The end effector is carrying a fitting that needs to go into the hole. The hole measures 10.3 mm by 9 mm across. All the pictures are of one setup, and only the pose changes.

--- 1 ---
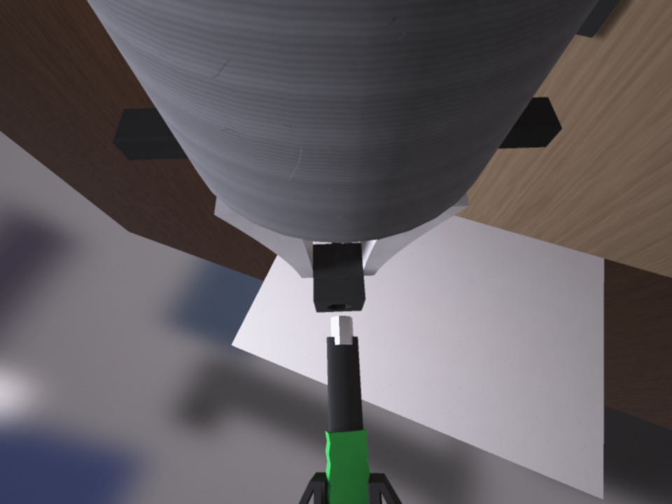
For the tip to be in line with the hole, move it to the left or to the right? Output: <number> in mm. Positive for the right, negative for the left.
-0.8
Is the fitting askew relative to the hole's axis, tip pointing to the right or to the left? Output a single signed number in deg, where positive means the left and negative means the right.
0
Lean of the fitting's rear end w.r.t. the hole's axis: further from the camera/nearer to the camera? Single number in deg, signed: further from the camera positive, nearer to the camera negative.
2
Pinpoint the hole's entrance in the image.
(339, 307)
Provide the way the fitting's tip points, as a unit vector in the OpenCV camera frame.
[-0.03, -0.93, 0.36]

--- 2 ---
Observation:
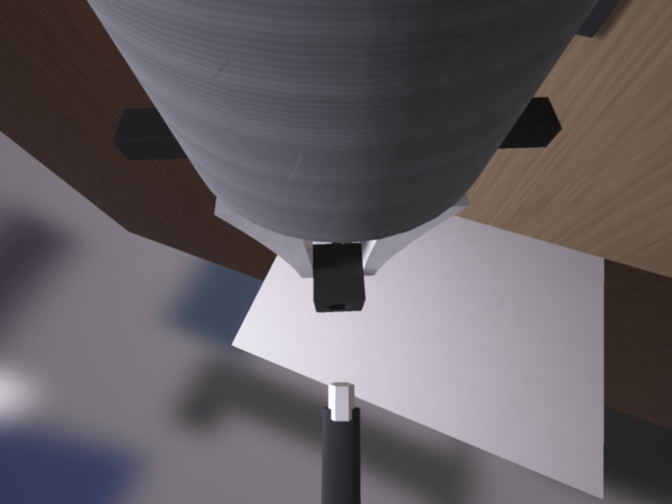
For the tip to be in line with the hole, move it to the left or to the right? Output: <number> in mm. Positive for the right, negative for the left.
0.4
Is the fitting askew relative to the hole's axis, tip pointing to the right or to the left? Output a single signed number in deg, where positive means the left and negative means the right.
-3
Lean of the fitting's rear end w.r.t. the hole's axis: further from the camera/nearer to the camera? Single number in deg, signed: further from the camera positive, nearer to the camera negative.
10
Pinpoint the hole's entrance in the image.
(339, 307)
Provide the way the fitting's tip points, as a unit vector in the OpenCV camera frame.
[0.01, -0.97, 0.23]

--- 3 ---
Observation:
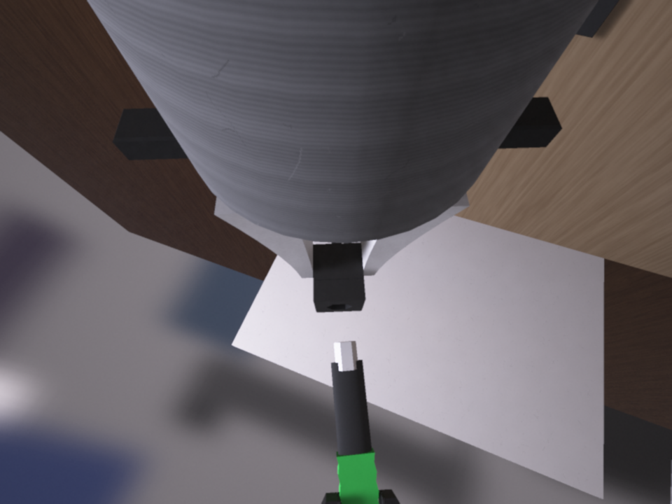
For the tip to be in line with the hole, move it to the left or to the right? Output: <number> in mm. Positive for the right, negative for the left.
-1.6
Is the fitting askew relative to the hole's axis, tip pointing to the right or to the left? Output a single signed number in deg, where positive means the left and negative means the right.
3
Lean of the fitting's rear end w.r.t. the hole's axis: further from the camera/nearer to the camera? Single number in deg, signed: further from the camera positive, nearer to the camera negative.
9
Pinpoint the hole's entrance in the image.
(339, 307)
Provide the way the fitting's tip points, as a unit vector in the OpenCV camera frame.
[-0.09, -0.96, 0.25]

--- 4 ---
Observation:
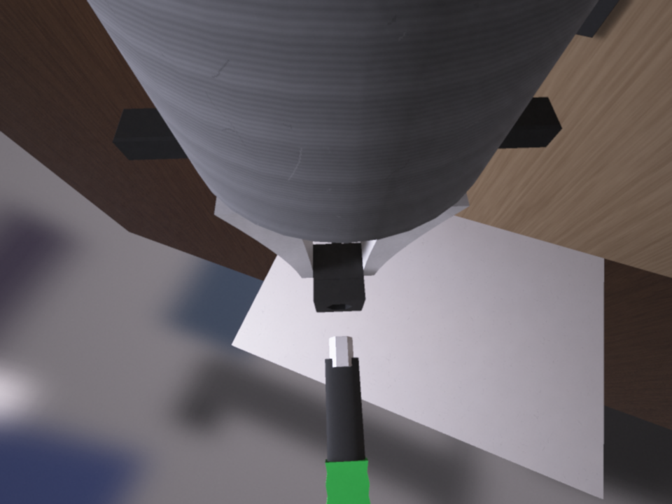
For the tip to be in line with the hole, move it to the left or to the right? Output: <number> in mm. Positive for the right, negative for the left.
-0.1
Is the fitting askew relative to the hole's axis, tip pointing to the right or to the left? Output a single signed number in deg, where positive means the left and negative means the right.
0
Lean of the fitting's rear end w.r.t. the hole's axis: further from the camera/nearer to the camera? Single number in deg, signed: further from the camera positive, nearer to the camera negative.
0
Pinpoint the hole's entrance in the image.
(339, 307)
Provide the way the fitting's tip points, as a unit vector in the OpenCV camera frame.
[-0.04, -0.92, 0.40]

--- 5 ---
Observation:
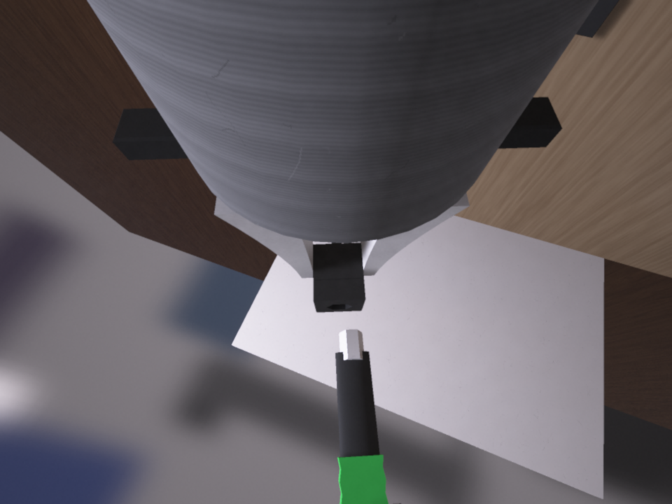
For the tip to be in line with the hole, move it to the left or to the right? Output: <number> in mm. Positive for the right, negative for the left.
-3.9
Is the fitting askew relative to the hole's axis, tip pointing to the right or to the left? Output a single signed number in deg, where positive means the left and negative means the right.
1
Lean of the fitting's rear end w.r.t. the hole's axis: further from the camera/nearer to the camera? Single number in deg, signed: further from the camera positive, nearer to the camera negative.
-8
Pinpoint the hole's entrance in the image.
(339, 307)
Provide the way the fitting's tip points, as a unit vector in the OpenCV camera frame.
[-0.05, -0.85, 0.53]
